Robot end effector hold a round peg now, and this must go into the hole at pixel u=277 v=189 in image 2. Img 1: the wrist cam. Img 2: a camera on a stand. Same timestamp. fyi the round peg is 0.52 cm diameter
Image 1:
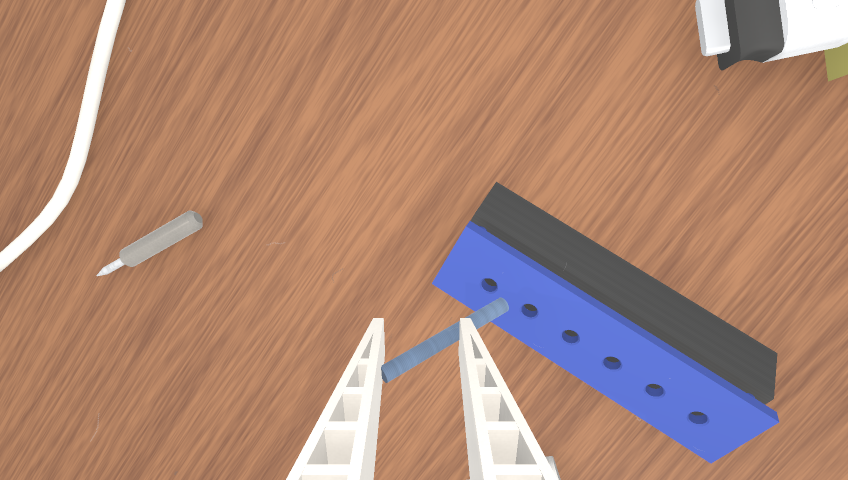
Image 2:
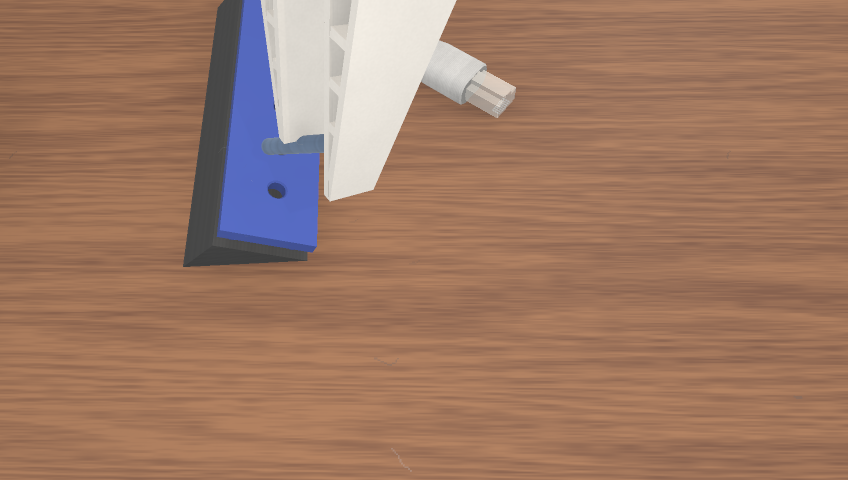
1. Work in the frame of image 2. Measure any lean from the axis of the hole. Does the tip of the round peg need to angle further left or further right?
Further right

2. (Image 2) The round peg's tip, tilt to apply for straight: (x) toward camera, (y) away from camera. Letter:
x

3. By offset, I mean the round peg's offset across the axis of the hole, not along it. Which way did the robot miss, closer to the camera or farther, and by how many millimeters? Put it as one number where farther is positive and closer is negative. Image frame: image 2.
+4.2 mm

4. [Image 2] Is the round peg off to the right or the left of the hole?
It's off to the left.

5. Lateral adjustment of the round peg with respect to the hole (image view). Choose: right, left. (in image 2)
Right

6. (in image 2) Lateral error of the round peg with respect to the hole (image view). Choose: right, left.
Left
